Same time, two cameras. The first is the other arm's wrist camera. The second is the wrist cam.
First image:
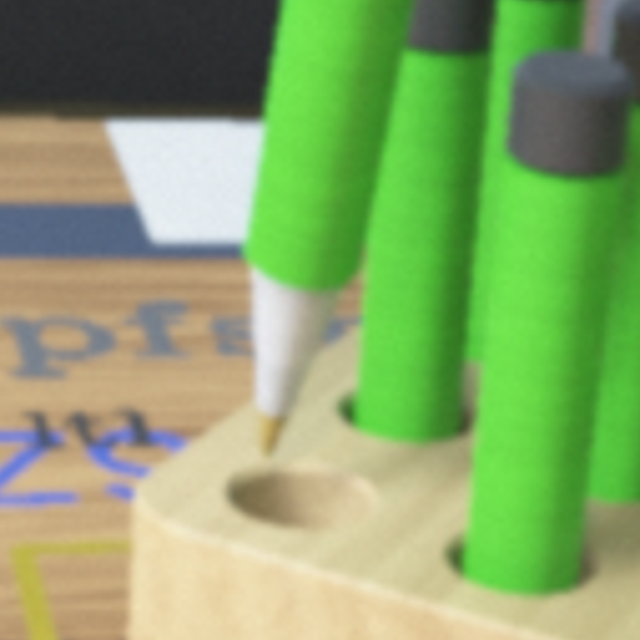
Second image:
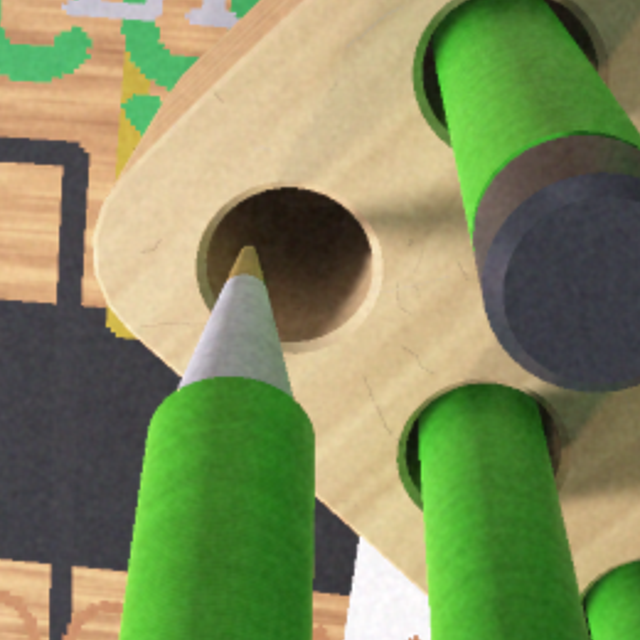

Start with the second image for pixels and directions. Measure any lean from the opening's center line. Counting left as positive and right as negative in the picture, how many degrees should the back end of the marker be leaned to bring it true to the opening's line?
4°
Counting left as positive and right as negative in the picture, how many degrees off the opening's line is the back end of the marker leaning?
-4°
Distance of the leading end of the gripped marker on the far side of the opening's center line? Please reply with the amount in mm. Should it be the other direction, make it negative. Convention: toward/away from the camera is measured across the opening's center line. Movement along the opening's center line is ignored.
-2.3
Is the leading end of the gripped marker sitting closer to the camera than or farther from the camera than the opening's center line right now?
closer
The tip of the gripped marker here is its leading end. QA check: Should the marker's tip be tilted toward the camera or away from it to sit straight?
The tip should be tilted 13° away from the camera.
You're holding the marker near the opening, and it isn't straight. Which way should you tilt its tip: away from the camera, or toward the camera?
away
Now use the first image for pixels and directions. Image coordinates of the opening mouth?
(301, 494)
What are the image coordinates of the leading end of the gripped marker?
(266, 453)
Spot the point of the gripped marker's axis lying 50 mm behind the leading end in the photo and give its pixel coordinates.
(339, 58)
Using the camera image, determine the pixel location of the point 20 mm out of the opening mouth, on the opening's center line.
(313, 325)
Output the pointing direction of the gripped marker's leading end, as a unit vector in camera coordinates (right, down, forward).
[-0.23, 0.74, 0.63]
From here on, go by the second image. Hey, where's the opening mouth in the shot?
(289, 269)
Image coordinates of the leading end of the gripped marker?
(248, 251)
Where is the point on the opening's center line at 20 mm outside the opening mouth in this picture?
(275, 354)
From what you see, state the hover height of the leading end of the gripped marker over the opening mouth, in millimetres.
3.8 mm
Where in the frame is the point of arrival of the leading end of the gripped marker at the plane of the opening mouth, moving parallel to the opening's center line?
(252, 238)
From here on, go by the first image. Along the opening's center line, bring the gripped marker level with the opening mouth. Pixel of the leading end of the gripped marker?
(264, 484)
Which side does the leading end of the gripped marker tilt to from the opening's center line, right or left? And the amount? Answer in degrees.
left, 6°
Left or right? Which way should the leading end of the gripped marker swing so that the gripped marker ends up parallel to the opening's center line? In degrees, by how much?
right, 6°
